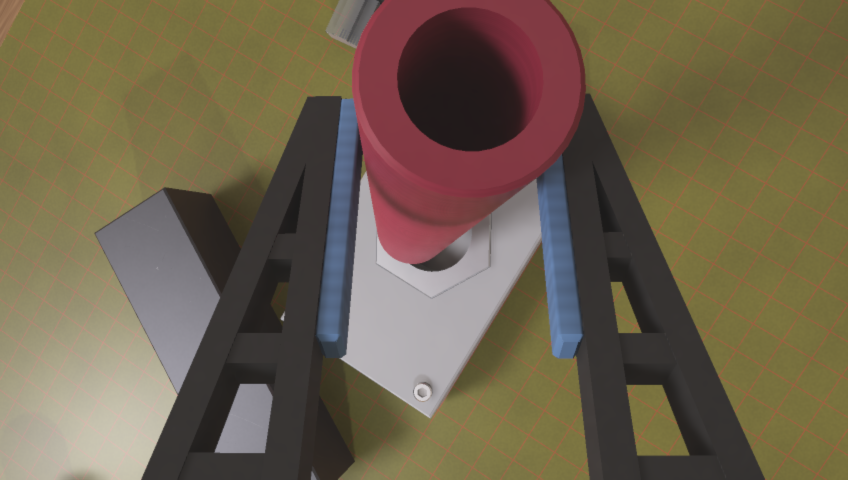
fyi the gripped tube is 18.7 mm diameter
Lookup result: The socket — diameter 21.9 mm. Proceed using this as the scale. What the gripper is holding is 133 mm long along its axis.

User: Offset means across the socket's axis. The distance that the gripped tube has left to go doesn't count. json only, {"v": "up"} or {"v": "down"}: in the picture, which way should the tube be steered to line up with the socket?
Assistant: {"v": "down"}

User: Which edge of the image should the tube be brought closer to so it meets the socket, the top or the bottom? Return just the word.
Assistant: bottom

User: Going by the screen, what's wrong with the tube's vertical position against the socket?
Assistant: It's high

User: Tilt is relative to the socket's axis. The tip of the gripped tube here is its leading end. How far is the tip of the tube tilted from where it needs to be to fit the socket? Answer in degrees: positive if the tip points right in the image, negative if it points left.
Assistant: -14°

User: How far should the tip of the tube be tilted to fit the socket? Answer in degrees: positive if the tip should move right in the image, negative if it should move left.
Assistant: +14°

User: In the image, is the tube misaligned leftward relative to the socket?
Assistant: Yes

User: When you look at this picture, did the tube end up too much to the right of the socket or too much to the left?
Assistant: left

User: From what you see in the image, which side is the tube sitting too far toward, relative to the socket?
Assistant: The left

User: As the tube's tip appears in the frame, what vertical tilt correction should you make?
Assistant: Tip tilted up
